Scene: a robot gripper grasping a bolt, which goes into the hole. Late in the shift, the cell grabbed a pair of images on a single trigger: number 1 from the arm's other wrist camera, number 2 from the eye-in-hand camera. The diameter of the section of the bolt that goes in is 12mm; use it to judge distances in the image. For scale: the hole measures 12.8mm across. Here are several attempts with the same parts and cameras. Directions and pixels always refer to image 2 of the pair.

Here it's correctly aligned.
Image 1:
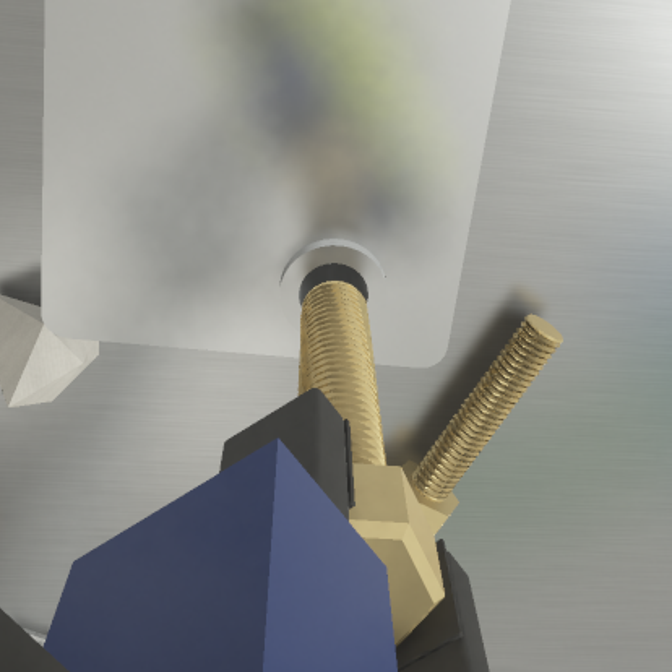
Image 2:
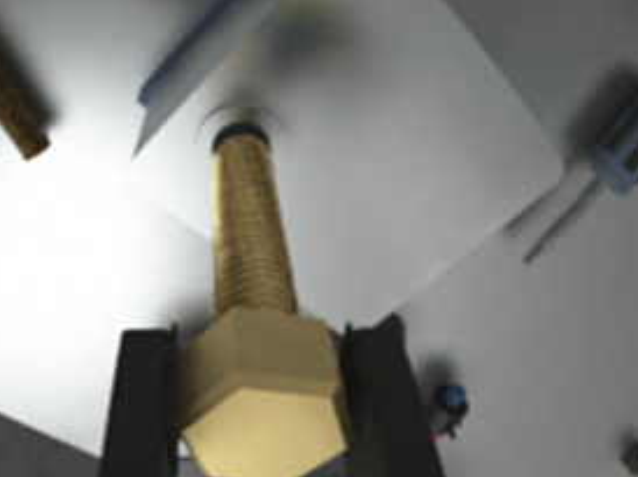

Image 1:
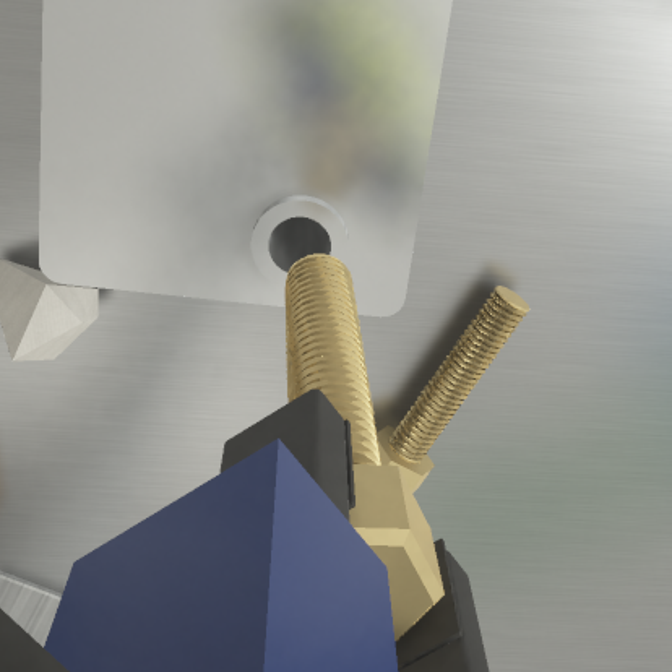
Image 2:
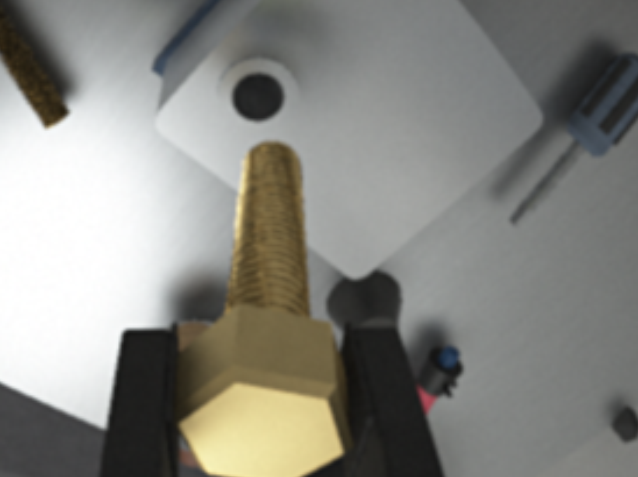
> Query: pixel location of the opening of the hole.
(258, 97)

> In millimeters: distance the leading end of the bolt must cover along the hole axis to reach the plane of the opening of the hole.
26.8 mm

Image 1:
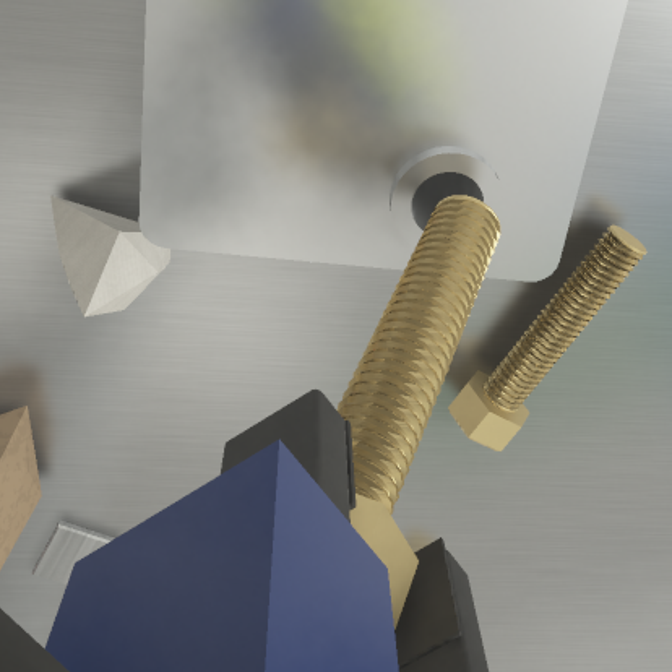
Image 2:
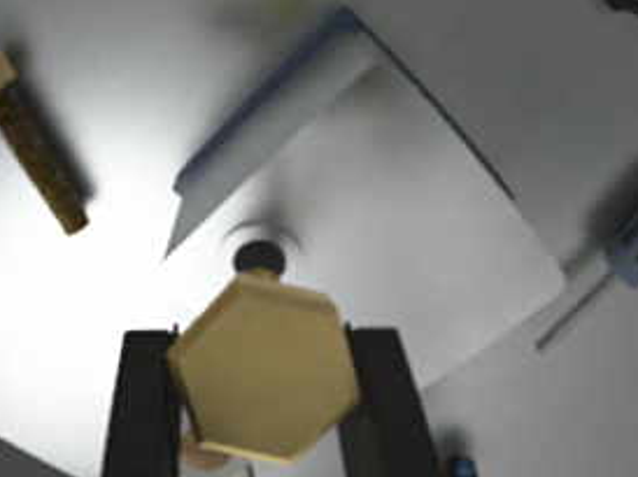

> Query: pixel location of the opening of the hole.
(259, 263)

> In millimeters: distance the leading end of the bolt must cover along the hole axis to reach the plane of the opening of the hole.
9.1 mm
